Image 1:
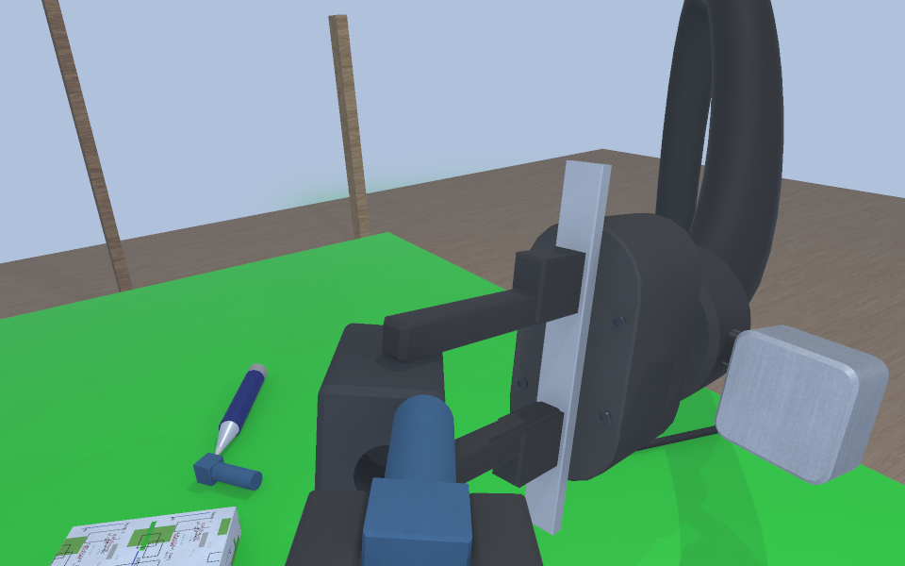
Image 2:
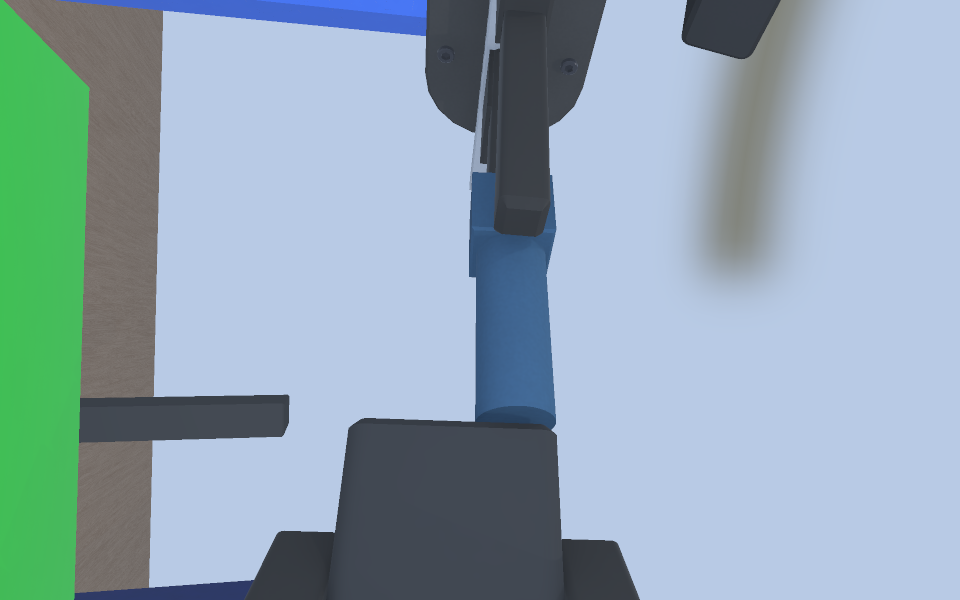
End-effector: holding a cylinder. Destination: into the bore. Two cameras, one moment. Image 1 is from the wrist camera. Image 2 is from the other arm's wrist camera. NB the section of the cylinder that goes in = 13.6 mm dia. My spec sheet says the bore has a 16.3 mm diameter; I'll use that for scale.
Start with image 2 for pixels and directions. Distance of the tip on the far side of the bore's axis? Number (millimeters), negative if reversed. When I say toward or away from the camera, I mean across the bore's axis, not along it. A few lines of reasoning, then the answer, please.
Image 2: tip at (515, 423), bore at (427, 442)
Image 1: tip at (423, 422), bore at (388, 476)
Let g be the gap along the axis, d the offset away from image 2's camera, and s the offset to the right in image 2
s ≈ 15.0 mm
In image 2 it looks 3.9 mm out along the axis: 0.93 g - 0.36 d + 0.02 s = 3.9
In image 1 it looks 6.4 mm across the axis (right is positive): -1.0 d - 0.02 s = 6.4
Solving: g = 1.3 mm, d = -6.7 mm
So: -6.7
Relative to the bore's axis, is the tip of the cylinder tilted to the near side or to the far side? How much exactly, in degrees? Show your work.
Tip at (515, 423)
30 mm back along its center line: (511, 278)
If it were straight, that would be at (513, 277)
The difference has a component of 1.6 px to the far side
At about 2.99 px/mm, that's 1.6 / 2.99 = 0.5 mm
Its tail end leans asin(0.5 / 30) = 1° that way, so its tip points to the near side
So: 1° to the near side
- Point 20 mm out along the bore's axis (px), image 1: (382, 530)
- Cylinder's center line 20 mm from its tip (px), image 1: (420, 471)
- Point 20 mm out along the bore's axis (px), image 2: (434, 343)
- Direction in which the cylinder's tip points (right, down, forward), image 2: [0.00, 0.83, -0.56]
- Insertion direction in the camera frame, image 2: [-0.02, 0.84, -0.55]
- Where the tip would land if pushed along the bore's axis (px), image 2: (515, 430)
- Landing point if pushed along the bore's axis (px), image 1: (423, 420)
